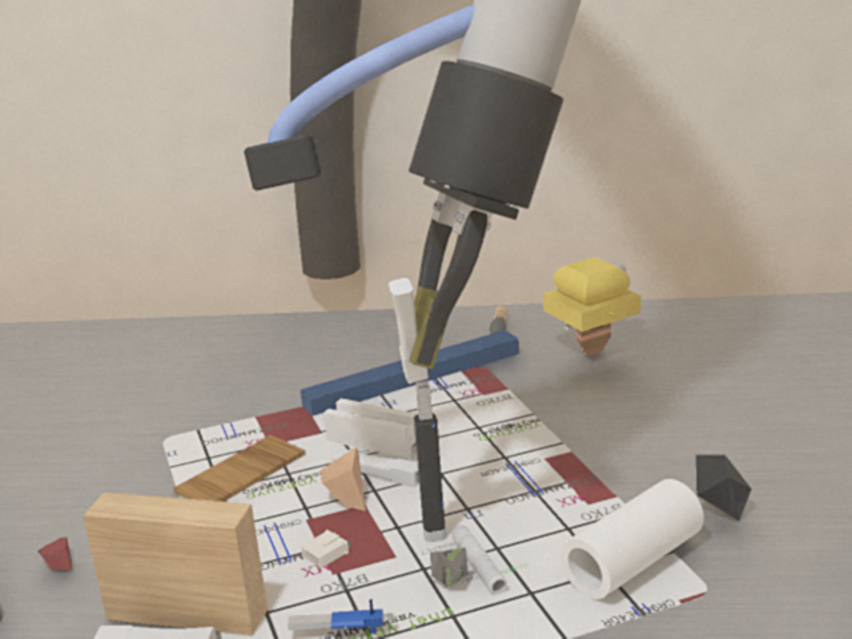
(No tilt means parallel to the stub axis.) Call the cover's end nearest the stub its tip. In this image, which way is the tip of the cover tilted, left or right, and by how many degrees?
Right, 4 degrees

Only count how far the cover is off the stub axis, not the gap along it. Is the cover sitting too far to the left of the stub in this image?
Yes

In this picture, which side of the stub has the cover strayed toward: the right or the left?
It has strayed toward the left.

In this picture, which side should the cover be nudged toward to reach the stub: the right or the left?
It should be nudged toward the right.

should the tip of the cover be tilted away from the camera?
no

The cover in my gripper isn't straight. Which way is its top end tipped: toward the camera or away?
Toward the camera.
